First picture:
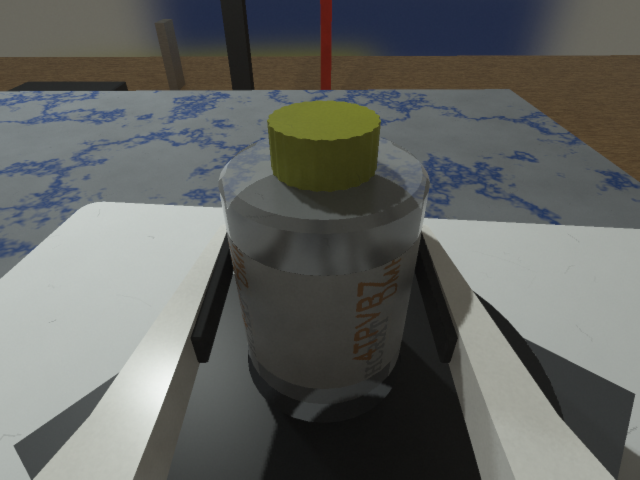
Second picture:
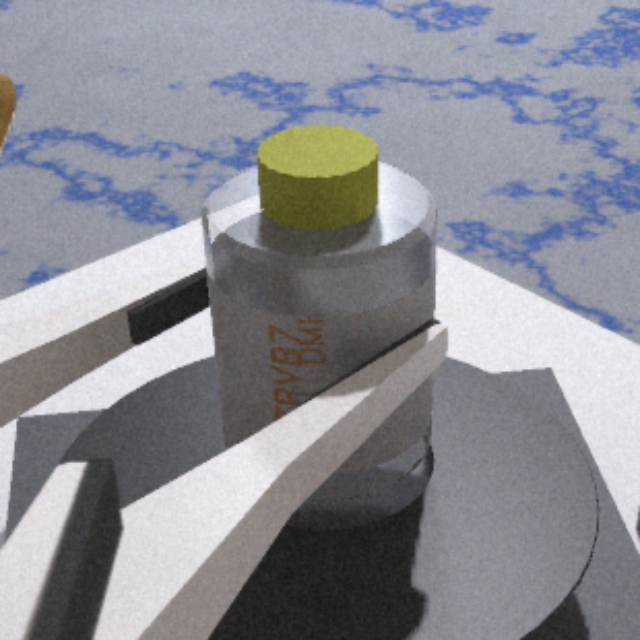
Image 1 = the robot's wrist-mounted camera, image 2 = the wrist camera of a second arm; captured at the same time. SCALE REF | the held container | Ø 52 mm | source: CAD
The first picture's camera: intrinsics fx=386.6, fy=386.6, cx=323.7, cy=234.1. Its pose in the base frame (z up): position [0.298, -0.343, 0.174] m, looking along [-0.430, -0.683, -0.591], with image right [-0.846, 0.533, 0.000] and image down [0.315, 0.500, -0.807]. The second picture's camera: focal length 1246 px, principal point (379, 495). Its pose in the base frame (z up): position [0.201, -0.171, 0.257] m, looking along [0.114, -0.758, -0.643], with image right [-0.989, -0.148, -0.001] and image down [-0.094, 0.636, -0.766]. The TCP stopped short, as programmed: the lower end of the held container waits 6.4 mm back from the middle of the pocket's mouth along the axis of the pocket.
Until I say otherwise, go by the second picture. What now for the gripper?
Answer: It's lined up and straight, so slide it straight in.
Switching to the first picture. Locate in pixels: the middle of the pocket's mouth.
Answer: (324, 348)
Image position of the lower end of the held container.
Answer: (324, 336)
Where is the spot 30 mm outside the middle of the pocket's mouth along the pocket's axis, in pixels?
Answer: (324, 287)
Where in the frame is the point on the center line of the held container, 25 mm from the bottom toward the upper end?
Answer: (324, 284)
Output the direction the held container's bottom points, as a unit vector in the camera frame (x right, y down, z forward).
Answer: [0.00, 0.81, 0.59]
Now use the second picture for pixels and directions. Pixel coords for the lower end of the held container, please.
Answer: (328, 439)
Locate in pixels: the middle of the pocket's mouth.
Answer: (328, 459)
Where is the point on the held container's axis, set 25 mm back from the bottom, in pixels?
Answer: (325, 356)
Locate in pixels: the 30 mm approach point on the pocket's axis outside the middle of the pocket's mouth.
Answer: (325, 361)
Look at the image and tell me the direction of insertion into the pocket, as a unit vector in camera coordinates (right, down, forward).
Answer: [0.00, 0.77, 0.64]
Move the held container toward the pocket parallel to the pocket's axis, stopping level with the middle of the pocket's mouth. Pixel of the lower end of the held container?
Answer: (328, 459)
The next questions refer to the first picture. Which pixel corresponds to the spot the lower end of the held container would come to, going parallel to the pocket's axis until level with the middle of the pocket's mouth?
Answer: (324, 348)
